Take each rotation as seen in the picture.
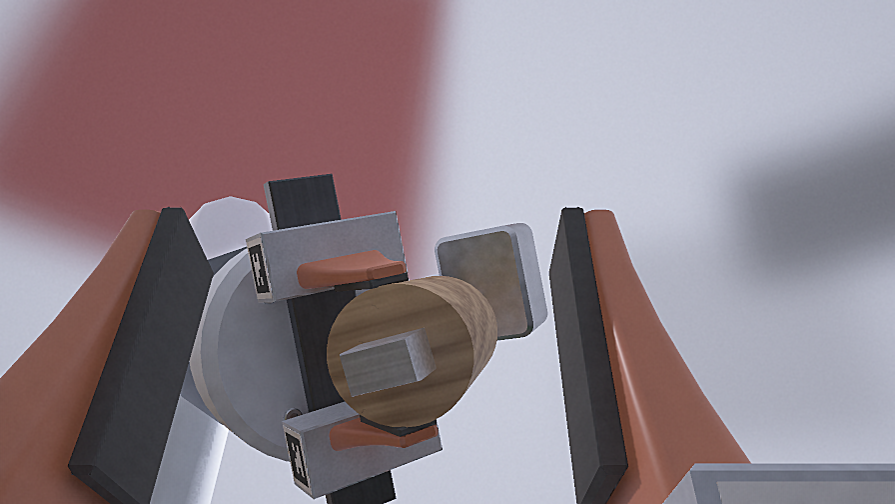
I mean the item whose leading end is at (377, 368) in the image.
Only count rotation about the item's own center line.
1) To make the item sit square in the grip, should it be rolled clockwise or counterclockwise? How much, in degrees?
clockwise, 5.7°
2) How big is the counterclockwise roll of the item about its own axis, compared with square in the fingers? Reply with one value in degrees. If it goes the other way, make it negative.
5.7
